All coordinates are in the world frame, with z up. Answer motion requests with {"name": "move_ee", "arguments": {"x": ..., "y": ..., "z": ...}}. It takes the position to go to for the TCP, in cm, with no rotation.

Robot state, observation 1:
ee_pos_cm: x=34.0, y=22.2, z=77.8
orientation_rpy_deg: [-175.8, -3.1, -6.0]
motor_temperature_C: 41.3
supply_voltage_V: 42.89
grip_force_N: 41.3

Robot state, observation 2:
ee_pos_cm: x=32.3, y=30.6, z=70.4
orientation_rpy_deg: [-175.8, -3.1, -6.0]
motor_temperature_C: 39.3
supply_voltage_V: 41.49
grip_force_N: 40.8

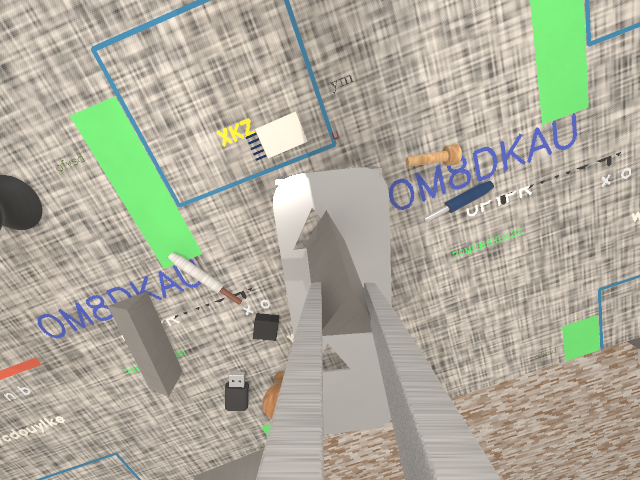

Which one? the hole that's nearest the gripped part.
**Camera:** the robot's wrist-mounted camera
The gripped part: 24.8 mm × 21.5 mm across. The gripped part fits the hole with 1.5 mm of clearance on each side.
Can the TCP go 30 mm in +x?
{"name": "move_ee", "arguments": {"x": 35.3, "y": 30.6, "z": 70.4}}
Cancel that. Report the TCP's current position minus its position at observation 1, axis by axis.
x=-1.7, y=8.4, z=-7.4
